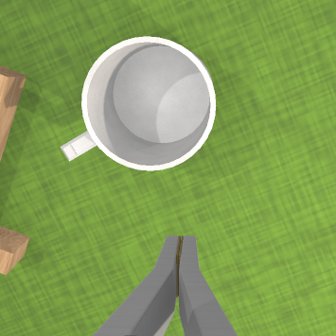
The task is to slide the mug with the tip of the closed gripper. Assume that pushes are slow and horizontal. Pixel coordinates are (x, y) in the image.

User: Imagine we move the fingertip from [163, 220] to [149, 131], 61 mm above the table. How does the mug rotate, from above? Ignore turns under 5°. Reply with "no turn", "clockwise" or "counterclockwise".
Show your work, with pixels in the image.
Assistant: In the image, it goes mostly up.
The center of mass is at [150, 102]. Projected to the push's height, it's at [145, 106].
The push's line passes through the center of mass.
Pushing up, through the center of mass, slides it with almost no turn.
Answer: no turn
